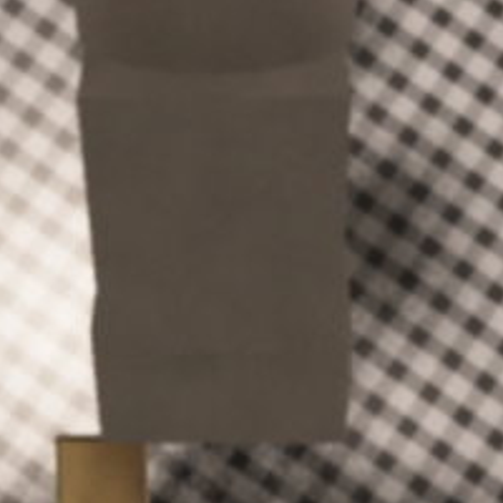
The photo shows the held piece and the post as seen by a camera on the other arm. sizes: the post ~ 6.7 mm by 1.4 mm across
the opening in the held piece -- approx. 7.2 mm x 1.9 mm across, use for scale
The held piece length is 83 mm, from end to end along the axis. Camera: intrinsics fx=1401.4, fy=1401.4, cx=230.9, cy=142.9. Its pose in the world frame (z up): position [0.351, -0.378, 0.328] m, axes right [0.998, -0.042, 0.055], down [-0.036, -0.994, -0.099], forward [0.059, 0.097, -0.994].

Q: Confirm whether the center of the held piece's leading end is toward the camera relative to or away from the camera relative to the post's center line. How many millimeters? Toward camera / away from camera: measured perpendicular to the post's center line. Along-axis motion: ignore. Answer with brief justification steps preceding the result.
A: Leading end at (224, 382), post at (100, 437)
Gap along the axis ≈ 3.0 mm
Pushed straight on, it lands at (224, 419)
Its miss has a component of 15.5 px away from the camera
Scale that way ≈ 6.35 px/mm
Offset = 15.5 / 6.35 = 2.4 mm
Final answer: Away, 2.4 mm
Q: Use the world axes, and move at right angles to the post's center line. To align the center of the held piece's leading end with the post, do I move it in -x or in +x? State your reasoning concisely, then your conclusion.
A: Move right ≈ -9.0 mm, along [1.00, -0.02, 0.01]
Move away from the camera ≈ -2.4 mm, along [0.01, 0.36, -0.93]
x: -9.0 × 1.0 + -2.4 × 0.01 = -9.0 mm
Final answer: -x
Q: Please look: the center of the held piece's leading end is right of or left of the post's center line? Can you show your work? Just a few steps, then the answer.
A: Leading end at (224, 382), post at (100, 437)
Gap along the axis ≈ 3.0 mm
Pushed straight on, it lands at (224, 419)
Its miss has a component of 123.8 px right
Scale that way ≈ 13.7 px/mm
Offset = 123.8 / 13.7 = 9.0 mm
Final answer: Right
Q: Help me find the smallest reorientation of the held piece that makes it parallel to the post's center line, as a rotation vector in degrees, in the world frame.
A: [-21, 1, -2]
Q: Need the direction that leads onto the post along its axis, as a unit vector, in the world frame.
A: [-0.02, -0.93, -0.36]
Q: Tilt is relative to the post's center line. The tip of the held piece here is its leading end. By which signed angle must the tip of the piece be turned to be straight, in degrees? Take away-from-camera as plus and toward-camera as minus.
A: -21°
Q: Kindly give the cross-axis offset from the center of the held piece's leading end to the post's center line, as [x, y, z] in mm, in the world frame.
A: [-9.1, -0.7, 2.2]
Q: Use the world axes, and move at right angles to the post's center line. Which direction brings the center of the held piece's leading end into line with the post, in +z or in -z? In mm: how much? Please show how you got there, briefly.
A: Move right ≈ -9.0 mm, along [1.00, -0.02, 0.01]
Move away from the camera ≈ -2.4 mm, along [0.01, 0.36, -0.93]
z: -9.0 × 0.01 + -2.4 × -0.93 = 2.1 mm
Final answer: +z, 2.1 mm
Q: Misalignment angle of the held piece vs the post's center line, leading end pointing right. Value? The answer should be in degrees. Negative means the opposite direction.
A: 2
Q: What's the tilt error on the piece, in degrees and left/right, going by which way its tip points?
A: 2° right
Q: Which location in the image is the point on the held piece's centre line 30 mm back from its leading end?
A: (215, 37)
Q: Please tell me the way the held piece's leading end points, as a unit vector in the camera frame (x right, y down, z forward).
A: [0.01, 0.80, 0.60]
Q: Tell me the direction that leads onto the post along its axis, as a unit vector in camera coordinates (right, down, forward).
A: [0.00, 0.96, 0.27]
